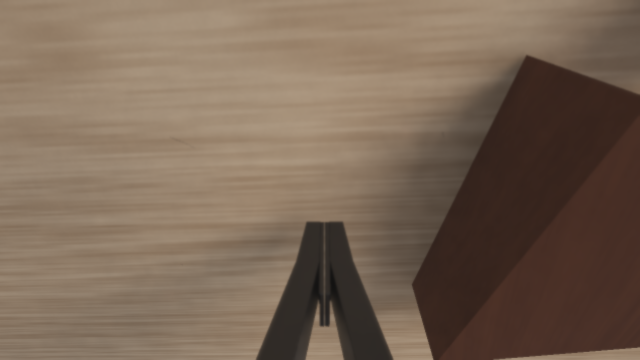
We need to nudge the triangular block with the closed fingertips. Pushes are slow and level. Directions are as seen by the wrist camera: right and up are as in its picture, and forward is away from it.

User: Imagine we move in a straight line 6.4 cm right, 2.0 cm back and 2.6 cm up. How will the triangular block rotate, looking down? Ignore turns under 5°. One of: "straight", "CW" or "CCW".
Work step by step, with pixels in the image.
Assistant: The push goes from (324, 238) to (570, 154).
In the image, it goes mostly right.
The center of mass is at (521, 261). Projected to the push's height, it's at (516, 254).
The push's line passes above the center of mass.
Pushing right, above the center of mass, turns it clockwise.
Answer: CW

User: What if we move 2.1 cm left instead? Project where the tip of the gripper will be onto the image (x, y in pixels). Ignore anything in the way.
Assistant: (262, 238)
